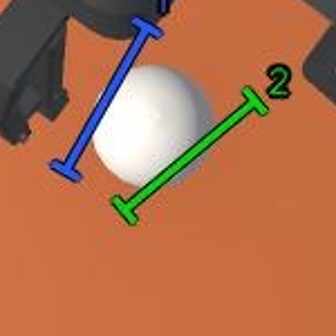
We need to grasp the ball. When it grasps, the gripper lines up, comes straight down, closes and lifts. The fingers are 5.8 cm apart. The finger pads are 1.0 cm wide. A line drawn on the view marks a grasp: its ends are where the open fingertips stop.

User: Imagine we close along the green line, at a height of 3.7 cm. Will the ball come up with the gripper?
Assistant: No.
